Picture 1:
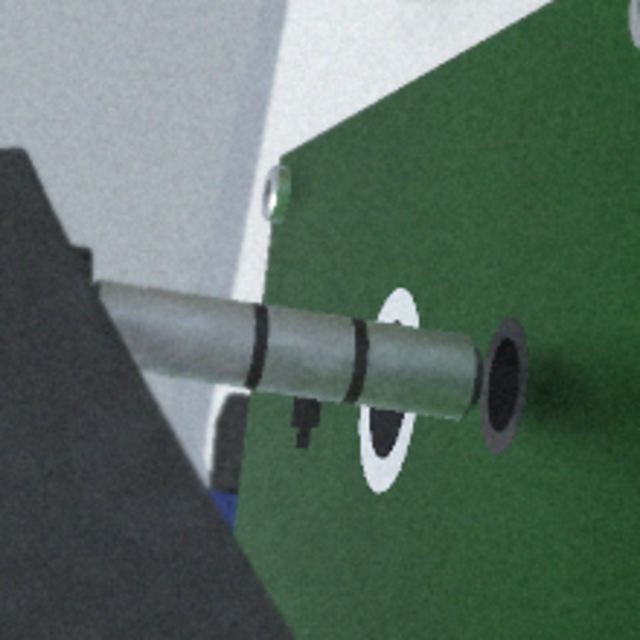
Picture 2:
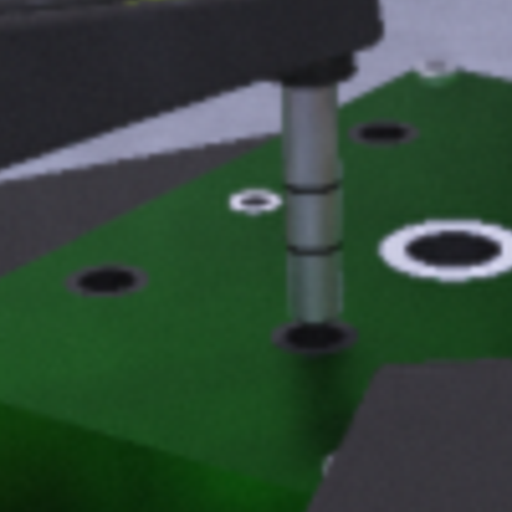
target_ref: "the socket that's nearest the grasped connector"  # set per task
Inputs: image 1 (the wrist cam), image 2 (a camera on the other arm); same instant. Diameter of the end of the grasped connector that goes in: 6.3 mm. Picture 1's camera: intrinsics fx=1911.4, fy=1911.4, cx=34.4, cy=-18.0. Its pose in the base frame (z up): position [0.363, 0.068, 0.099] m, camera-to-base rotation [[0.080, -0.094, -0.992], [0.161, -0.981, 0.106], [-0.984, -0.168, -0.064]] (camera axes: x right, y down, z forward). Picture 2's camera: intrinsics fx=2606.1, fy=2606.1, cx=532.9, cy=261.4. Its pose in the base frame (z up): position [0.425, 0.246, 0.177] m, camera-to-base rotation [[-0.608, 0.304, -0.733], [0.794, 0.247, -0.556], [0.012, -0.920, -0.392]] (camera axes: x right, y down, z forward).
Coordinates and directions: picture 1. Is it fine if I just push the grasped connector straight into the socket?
Yes. It's lined up and straight, so push it straight in.
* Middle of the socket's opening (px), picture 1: [503, 385]
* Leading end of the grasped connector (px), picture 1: [473, 378]
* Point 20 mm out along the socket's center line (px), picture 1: [243, 343]
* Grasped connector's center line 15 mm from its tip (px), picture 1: [278, 349]
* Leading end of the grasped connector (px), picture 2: [315, 318]
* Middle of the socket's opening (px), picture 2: [314, 336]
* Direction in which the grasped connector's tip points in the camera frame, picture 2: [-0.01, 0.92, 0.38]
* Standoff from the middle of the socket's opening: 2.3 mm
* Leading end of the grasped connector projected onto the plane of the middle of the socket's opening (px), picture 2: [315, 336]
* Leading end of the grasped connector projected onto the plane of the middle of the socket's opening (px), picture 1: [503, 383]
